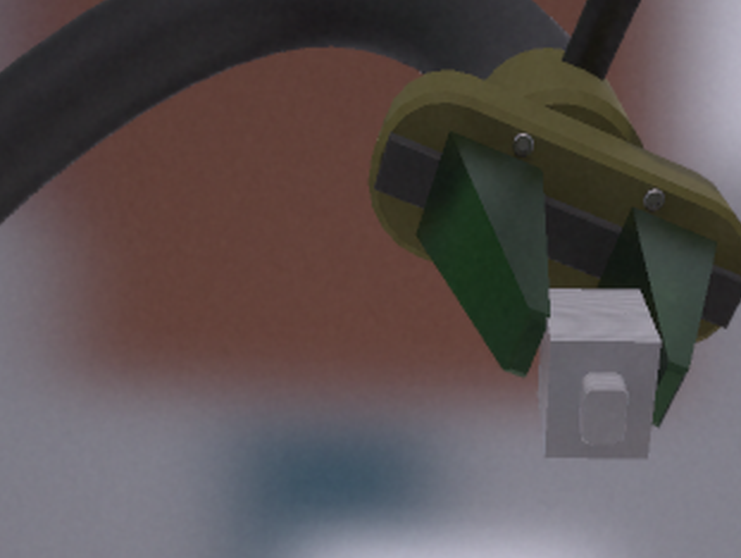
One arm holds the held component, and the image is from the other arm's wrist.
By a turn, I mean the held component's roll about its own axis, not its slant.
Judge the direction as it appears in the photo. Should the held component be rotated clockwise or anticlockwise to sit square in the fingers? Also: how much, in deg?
Clockwise, 20°
